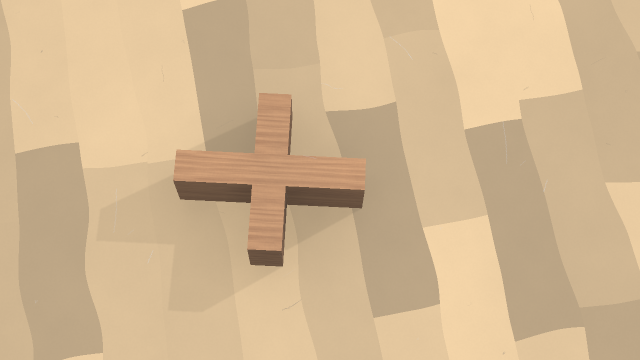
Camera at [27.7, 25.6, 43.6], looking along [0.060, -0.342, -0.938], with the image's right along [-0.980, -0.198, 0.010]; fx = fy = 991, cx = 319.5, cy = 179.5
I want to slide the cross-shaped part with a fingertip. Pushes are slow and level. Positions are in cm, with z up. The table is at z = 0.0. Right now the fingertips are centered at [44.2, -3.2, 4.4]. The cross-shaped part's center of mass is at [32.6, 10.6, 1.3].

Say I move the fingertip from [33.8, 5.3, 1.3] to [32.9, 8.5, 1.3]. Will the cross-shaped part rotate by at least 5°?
No
